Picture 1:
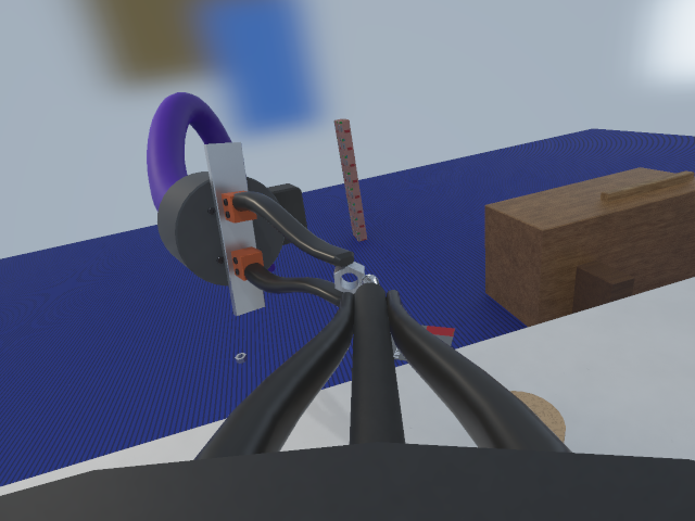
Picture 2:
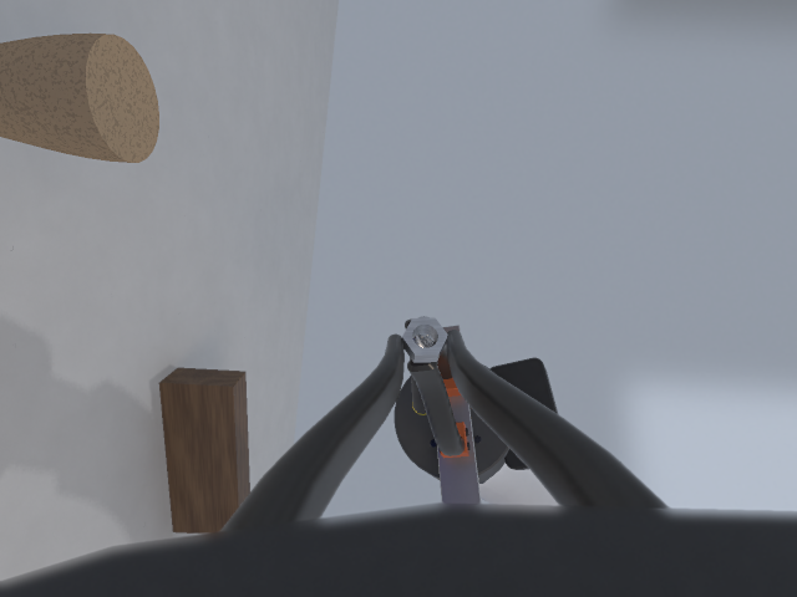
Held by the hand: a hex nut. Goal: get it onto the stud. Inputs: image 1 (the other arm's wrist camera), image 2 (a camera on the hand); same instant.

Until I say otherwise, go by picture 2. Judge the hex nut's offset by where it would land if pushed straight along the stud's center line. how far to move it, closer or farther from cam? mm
farther, 8.6 mm
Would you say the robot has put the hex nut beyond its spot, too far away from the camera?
No
